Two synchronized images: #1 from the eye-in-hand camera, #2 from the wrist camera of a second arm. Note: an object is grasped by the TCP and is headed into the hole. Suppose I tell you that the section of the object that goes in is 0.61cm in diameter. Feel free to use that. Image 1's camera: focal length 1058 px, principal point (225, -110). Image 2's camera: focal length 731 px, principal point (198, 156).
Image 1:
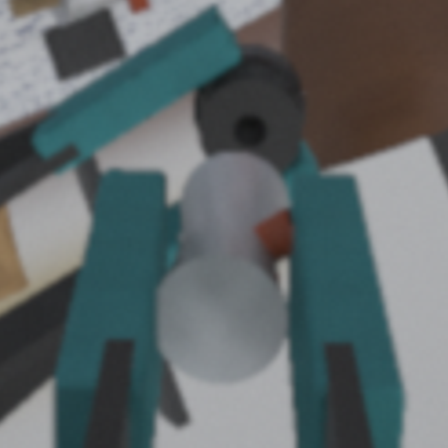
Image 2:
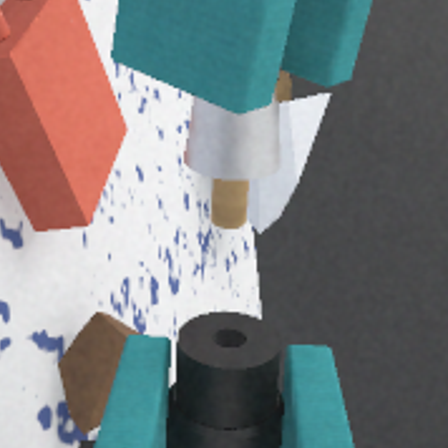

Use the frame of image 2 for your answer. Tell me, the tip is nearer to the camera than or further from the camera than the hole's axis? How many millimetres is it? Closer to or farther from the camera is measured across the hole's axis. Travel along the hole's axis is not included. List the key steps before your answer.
Image 2: tip at (228, 221), hole at (229, 338)
Image 1: tip at (238, 175), hole at (250, 131)
Let g be the gap along the axis, d the offset away from image 2's camera, and s the offset to the right in image 2
s ≈ -1.2 mm
In image 2 it looks 19.3 mm out along the axis: 0.85 g + 0.53 d = 19.3
In image 1 it looks -2.1 mm across the axis (right is positive): 0.87 d + 0.5 s = -2.1
Solving: g = 23.8 mm, d = -1.7 mm
Answer: Nearer, 1.7 mm
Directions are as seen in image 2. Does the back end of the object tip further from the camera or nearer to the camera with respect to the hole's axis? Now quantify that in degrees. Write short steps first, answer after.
Tip at (228, 221)
10 mm back along its center line: (231, 167)
If it were straight, that would be at (231, 165)
The difference has a component of 1.3 px nearer to the camera
At about 1.95 px/mm, that's 1.3 / 1.95 = 0.7 mm
Its back end leans asin(0.7 / 10) = 4° that way, so its tip points further from the camera
Answer: Nearer, 4°
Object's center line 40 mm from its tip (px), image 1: (221, 301)
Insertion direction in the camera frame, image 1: [0.01, -0.08, 1.00]
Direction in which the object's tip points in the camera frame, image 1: [0.06, -0.12, 0.99]
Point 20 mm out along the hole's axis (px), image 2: (234, 238)
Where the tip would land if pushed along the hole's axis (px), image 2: (222, 343)
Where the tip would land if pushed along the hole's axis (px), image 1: (238, 130)
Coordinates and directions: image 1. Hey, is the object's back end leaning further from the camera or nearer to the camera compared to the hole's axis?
Further
